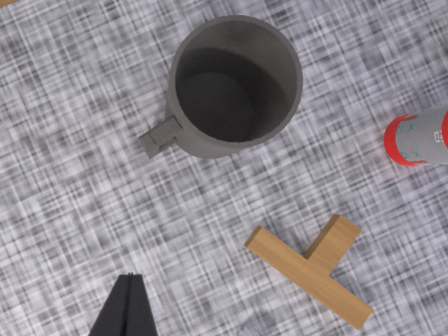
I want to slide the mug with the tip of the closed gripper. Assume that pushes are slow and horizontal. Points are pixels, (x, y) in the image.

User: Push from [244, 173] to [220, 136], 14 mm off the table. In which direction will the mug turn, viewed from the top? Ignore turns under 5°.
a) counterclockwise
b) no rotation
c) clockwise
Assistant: b
